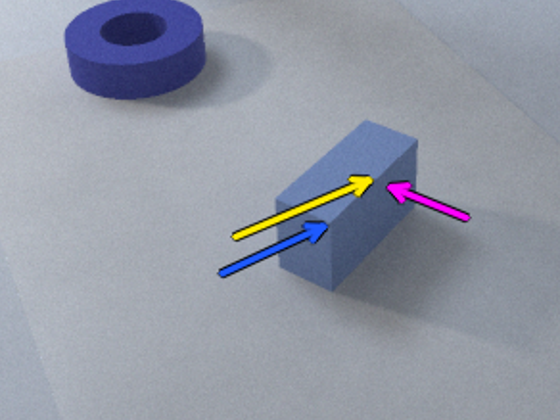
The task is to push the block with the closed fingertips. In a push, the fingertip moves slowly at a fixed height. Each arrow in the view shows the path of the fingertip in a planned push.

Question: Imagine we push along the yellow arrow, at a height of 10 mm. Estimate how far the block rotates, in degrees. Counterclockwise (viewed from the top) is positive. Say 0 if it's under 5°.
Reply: -11
